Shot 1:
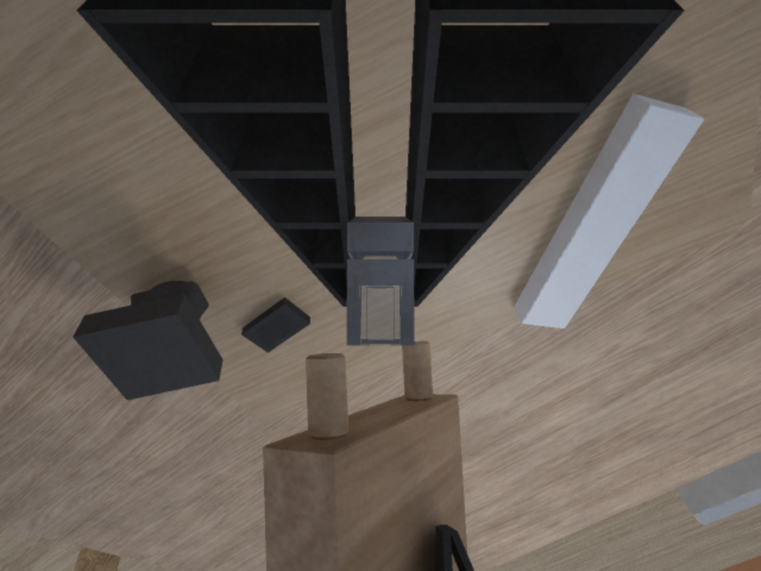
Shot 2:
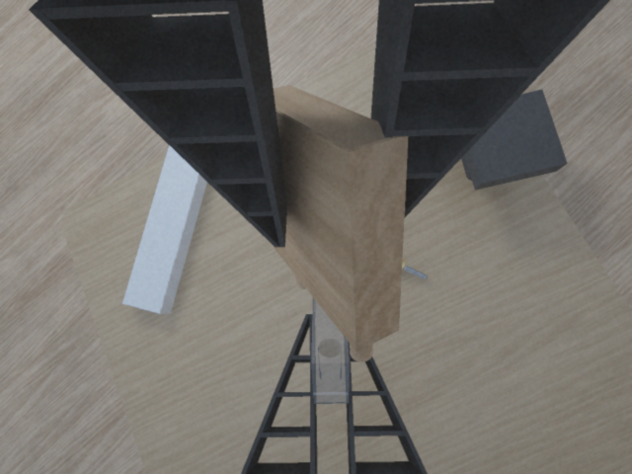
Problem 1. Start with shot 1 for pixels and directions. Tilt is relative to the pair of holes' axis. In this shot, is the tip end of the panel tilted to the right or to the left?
It's tilted to the left.
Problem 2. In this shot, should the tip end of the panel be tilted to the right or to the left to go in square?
It should be tilted to the right.
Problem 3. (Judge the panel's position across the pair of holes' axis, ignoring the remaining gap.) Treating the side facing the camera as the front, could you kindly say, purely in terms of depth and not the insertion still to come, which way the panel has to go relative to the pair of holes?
Toward the back
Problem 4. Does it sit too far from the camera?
No.
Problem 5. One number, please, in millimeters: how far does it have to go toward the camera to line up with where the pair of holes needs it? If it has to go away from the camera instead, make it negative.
-6.4 mm
